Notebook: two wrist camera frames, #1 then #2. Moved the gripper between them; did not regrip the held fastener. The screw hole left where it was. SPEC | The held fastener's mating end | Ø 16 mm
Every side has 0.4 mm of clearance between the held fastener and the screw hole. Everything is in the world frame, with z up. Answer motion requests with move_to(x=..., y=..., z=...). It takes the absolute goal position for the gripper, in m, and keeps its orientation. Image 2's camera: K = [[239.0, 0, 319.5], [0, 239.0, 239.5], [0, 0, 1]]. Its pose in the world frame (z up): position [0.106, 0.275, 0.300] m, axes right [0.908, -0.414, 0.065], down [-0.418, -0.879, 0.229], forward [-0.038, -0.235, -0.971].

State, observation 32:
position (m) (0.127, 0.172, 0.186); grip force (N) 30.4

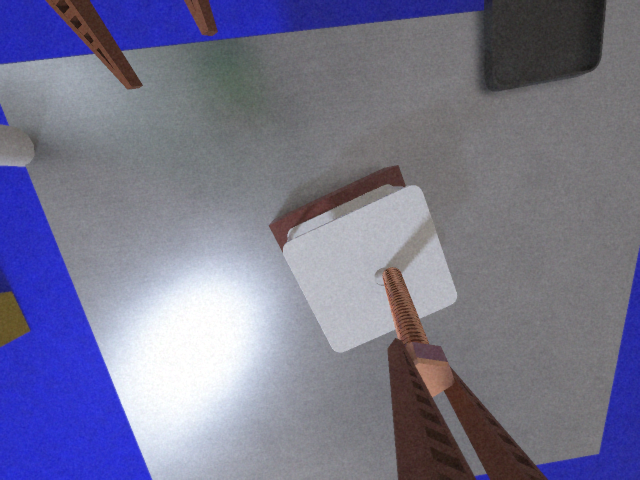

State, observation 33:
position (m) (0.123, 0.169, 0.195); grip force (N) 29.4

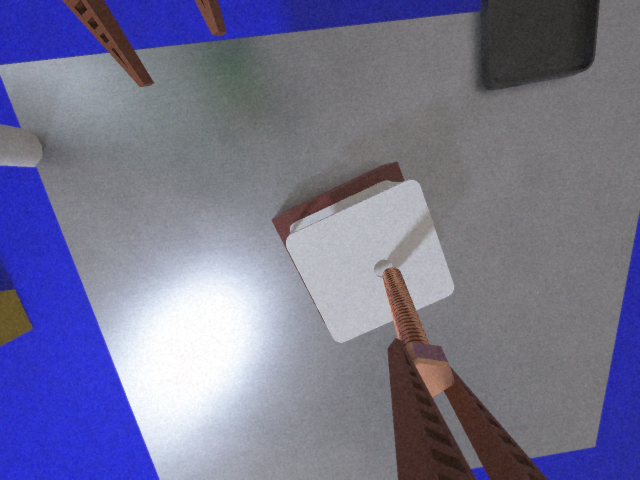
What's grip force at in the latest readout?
29.4 N

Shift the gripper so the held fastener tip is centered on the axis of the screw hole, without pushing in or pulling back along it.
move_to(x=0.121, y=0.172, z=0.195)

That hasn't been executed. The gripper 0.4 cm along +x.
move_to(x=0.127, y=0.169, z=0.195)

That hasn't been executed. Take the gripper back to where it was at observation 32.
move_to(x=0.127, y=0.172, z=0.186)
